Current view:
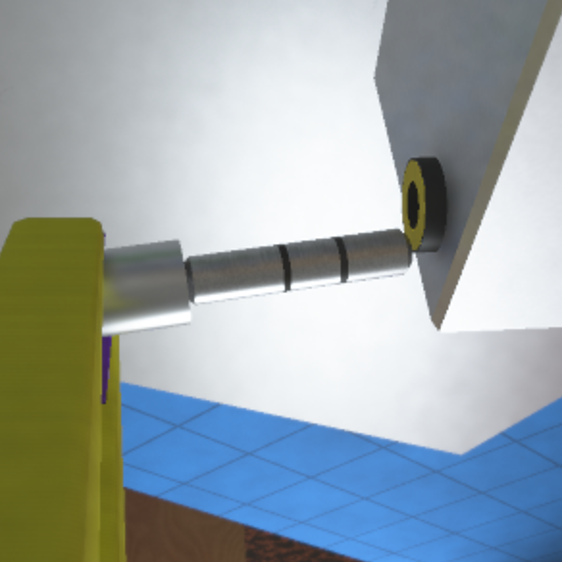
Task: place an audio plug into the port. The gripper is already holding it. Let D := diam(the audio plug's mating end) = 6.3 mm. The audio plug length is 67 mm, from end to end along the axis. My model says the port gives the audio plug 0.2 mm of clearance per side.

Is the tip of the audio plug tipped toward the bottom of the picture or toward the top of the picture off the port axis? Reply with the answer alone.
Up

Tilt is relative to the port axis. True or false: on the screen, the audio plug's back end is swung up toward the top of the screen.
False

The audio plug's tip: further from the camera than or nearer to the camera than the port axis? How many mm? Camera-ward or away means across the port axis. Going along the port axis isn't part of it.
3.4 mm nearer

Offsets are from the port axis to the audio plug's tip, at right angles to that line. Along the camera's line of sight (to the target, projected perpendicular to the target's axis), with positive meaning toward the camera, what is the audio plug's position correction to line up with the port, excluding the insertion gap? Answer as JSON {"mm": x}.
{"mm": -3.4}

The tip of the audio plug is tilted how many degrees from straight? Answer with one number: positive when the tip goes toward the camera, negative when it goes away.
-5°

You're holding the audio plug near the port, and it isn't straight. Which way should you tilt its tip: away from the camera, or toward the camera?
toward
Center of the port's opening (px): (413, 205)
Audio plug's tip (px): (406, 250)
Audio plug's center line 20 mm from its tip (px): (260, 271)
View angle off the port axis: 75 deg
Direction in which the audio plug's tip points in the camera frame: [0.98, -0.14, 0.12]
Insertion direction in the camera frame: [1.00, -0.04, 0.04]
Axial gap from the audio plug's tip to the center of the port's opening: 1.9 mm
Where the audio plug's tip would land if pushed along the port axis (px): (420, 250)
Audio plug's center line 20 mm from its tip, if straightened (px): (257, 256)
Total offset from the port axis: 7.0 mm
